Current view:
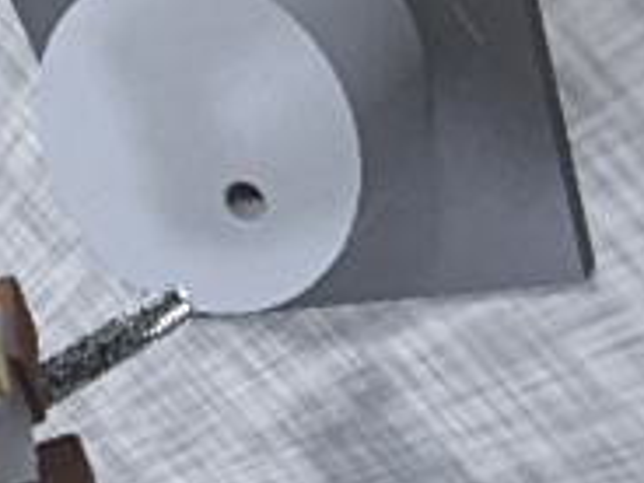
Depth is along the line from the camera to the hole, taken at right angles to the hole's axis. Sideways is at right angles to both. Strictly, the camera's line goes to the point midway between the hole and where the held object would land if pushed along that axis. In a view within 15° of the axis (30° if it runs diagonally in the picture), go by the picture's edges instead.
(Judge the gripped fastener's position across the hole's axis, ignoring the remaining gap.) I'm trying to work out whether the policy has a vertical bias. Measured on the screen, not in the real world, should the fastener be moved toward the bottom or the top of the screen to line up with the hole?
Top
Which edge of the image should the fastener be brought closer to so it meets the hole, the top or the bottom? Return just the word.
top
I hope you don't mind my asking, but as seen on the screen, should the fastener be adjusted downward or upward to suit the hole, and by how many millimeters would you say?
Upward, 3 mm
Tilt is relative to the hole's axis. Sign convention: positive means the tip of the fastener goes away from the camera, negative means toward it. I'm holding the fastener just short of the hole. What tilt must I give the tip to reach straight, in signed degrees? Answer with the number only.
15
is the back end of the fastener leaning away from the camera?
yes
